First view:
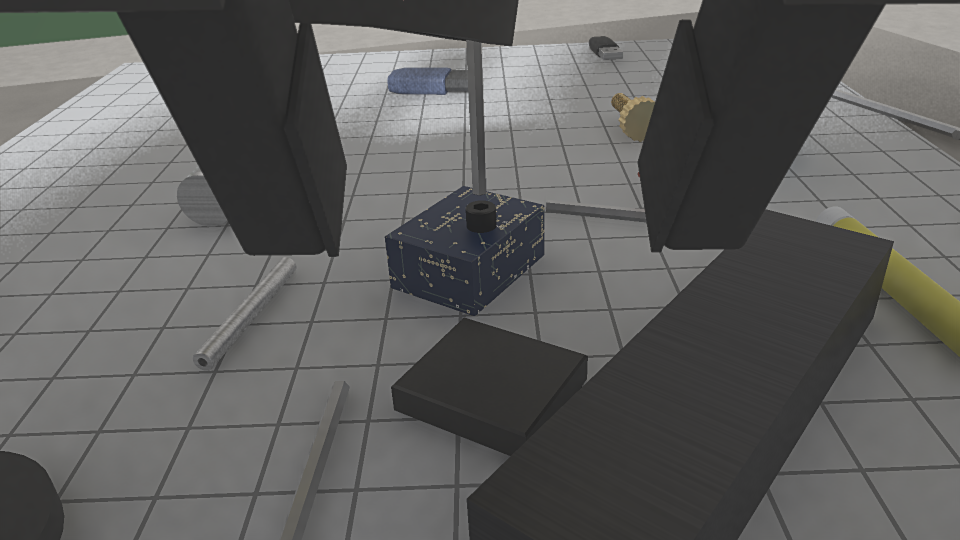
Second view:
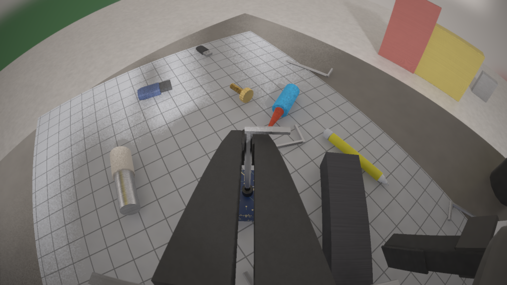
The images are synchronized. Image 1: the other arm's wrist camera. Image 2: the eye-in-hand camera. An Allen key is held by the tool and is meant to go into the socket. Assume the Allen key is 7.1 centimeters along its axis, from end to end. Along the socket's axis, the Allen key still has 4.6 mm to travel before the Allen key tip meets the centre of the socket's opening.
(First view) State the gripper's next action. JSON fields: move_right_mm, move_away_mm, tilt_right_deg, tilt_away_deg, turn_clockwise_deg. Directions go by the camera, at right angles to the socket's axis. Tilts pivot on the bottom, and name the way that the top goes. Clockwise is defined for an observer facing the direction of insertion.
{"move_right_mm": 0.1, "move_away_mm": 0.0, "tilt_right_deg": -1, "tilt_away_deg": 0, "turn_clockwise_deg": 0}
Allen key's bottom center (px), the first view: (479,192)
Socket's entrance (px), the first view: (480,206)
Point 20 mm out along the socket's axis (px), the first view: (477,144)
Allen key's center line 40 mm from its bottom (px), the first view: (474,60)
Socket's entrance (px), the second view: (247,188)
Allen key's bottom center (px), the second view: (247,186)
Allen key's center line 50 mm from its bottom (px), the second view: (248,149)
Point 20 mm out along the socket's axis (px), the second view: (247,176)
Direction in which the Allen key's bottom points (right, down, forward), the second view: [-0.03, 0.62, 0.78]
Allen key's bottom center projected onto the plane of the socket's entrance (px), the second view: (247,188)
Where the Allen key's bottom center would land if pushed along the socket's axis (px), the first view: (480,206)
